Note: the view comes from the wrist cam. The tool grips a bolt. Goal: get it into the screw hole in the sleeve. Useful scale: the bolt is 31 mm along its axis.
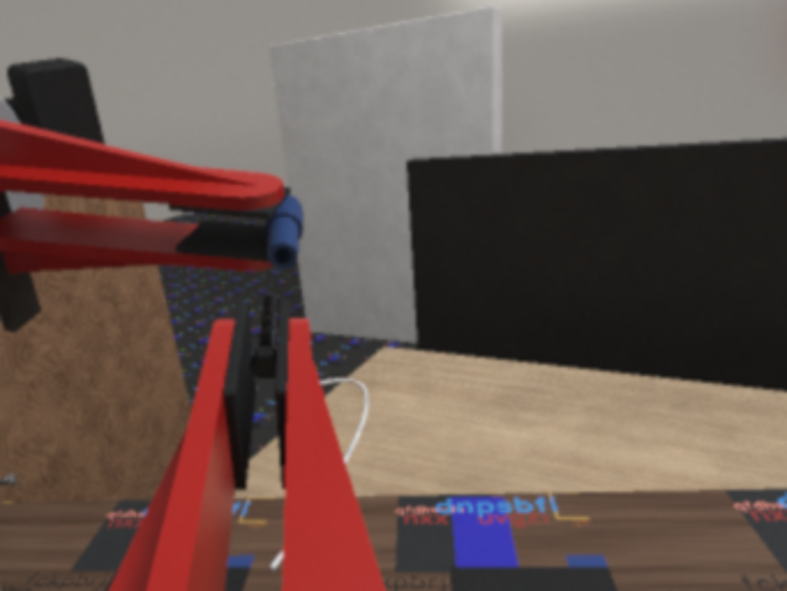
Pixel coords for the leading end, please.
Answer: (271, 300)
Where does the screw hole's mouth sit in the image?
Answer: (282, 256)
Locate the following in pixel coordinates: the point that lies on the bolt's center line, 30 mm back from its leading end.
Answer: (266, 366)
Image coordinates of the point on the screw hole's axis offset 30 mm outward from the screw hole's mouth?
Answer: (280, 306)
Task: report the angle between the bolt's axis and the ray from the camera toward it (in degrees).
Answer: 28.5°
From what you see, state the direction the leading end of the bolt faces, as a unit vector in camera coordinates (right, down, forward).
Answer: [-0.04, -0.58, 0.81]
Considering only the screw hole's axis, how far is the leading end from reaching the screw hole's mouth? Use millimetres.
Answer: 27.6 mm
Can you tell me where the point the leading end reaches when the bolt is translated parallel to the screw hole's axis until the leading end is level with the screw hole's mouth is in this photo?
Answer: (274, 254)
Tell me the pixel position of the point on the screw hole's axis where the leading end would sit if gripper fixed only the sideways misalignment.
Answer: (280, 301)
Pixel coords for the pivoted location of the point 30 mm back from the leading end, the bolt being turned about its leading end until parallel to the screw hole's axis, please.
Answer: (266, 366)
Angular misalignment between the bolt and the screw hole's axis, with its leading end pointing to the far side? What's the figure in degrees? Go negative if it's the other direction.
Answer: 0.0
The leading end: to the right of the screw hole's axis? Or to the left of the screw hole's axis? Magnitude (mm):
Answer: left, 2.4 mm
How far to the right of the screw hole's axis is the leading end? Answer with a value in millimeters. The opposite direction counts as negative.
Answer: -2.4
